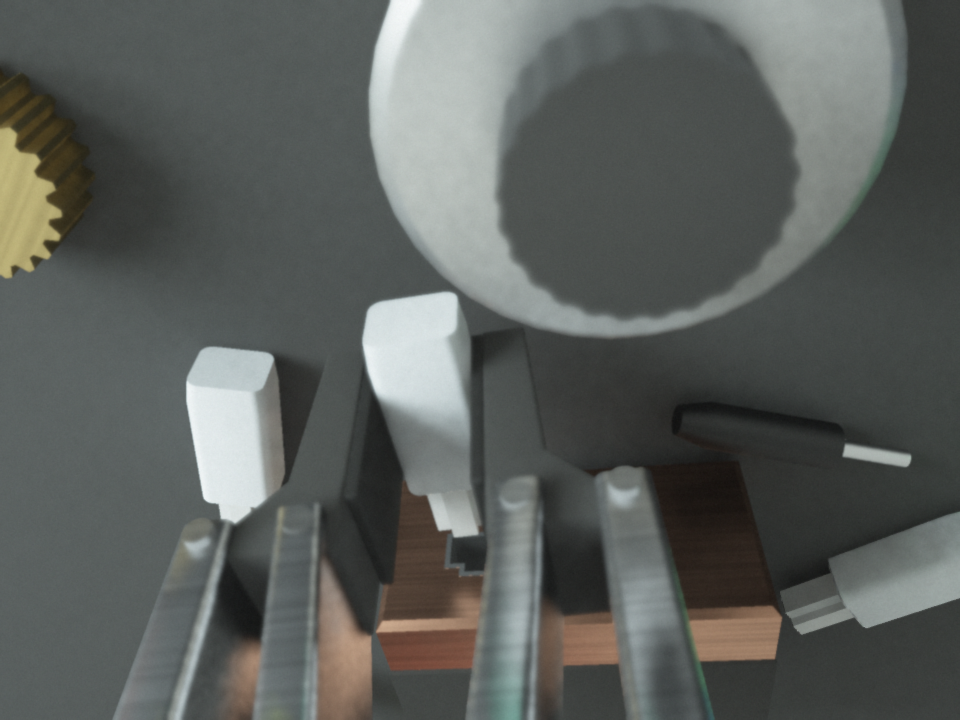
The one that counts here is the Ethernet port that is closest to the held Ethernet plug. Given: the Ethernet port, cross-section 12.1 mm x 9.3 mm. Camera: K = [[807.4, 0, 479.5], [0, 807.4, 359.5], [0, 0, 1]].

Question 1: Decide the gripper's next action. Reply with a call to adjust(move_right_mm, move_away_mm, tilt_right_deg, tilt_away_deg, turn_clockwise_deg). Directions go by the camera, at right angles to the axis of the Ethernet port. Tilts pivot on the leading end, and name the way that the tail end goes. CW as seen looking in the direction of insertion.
adjust(0.8, 0.2, 2, 0, 3)
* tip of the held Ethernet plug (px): (466, 515)
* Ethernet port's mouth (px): (478, 549)
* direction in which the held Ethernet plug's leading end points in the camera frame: [0.17, 0.76, 0.62]
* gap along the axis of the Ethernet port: 12 mm
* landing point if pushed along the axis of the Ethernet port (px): (474, 550)
